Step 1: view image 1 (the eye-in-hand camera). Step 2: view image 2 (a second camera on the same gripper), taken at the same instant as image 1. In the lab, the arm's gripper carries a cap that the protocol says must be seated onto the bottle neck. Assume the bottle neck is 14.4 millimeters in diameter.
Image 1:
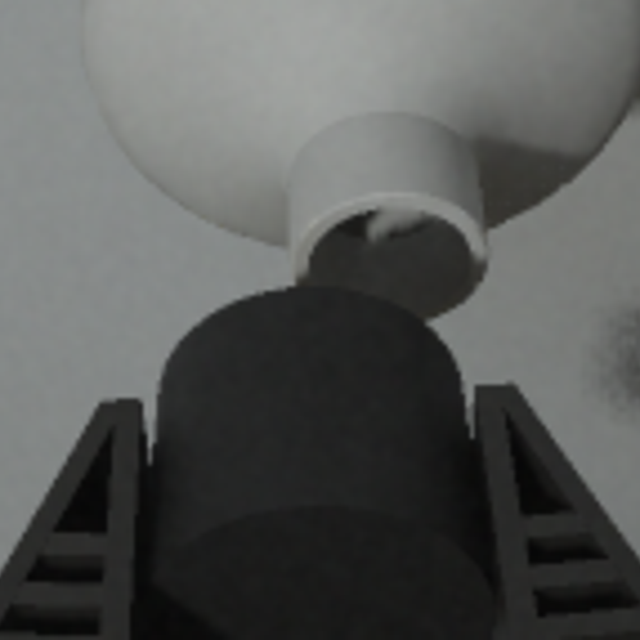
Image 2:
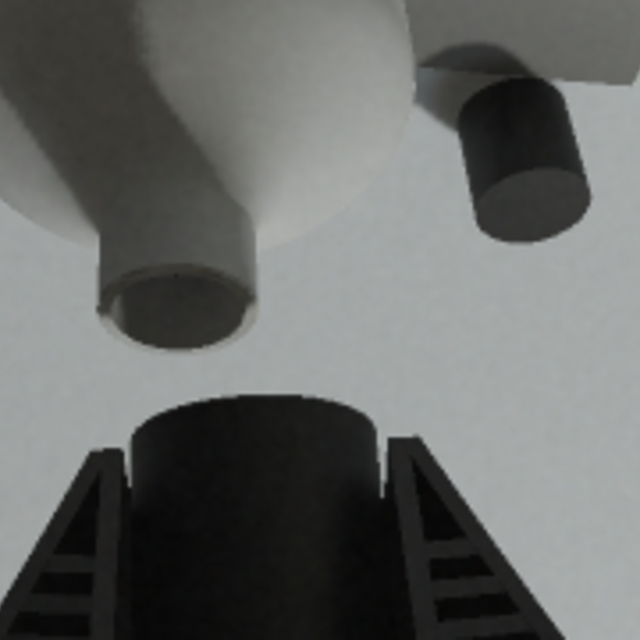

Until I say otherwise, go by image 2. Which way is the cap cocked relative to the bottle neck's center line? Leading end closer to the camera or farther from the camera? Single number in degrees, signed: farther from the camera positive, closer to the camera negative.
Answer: -10

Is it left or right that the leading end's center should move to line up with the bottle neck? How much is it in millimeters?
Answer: Left, 6 mm

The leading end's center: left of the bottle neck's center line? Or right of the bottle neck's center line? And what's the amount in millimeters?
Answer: Right, 6 mm
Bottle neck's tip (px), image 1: (390,265)
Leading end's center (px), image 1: (310,402)
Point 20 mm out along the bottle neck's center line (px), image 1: (409,472)
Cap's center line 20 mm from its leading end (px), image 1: (316,602)
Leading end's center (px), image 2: (253,437)
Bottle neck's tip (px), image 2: (178,313)
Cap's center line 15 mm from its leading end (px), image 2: (262,604)
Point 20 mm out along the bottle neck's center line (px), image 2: (179,505)
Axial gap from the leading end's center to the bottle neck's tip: 13 mm
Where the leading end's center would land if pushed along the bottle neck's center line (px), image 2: (247,312)
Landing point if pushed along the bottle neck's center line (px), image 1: (305,267)
